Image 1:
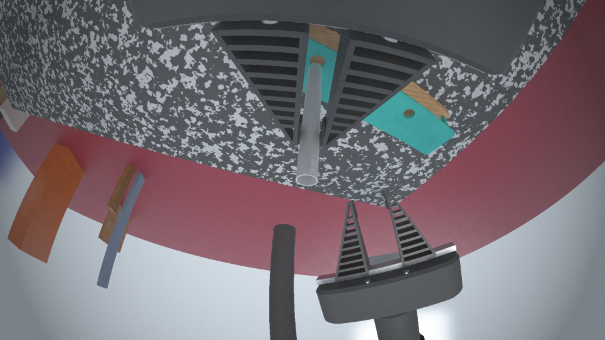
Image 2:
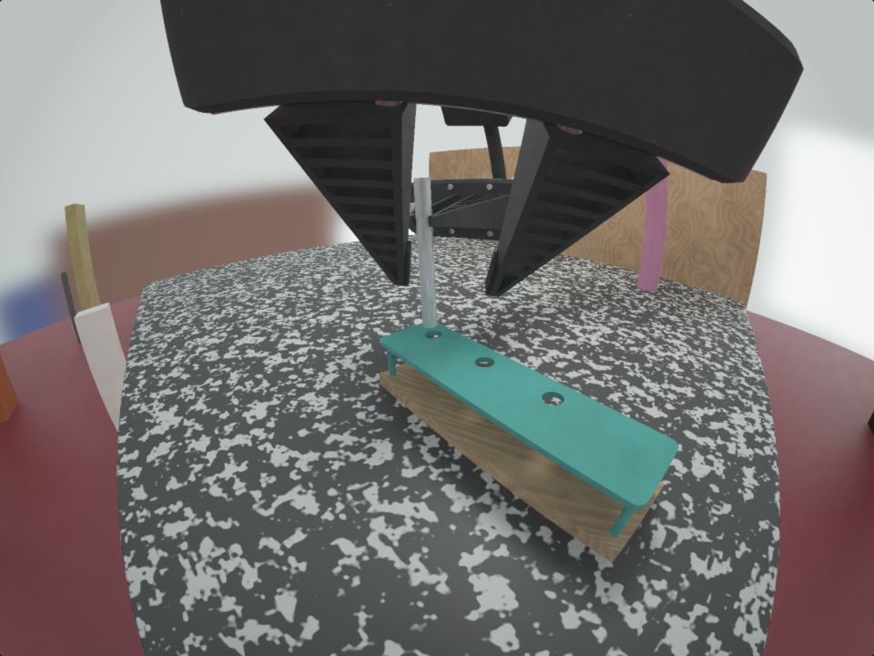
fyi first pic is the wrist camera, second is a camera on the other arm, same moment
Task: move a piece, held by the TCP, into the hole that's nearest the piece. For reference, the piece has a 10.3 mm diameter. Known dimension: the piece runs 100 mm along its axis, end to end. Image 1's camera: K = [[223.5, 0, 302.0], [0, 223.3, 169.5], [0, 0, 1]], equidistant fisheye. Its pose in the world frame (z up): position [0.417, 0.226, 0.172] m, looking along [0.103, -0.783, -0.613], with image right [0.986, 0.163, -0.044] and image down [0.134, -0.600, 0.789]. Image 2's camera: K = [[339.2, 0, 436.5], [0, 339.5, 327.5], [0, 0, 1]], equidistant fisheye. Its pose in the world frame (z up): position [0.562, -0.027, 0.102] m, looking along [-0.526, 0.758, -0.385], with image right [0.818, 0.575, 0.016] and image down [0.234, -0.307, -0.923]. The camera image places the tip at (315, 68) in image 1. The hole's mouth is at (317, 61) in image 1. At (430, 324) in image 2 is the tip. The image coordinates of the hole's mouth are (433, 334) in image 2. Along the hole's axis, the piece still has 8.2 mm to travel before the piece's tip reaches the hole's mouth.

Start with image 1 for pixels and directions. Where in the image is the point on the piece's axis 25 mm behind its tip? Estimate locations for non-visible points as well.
(313, 86)

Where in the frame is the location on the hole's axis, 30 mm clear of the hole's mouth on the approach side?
(316, 82)

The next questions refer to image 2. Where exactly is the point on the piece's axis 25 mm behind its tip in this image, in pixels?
(428, 290)

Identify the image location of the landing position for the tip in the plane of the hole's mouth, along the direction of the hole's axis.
(430, 335)

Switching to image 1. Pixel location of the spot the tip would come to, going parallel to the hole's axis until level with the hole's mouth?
(315, 63)

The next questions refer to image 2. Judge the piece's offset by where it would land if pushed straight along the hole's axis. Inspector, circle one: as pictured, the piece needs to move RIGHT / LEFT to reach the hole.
Right

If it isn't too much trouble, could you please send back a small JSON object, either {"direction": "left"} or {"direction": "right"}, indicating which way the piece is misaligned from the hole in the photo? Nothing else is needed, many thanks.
{"direction": "left"}
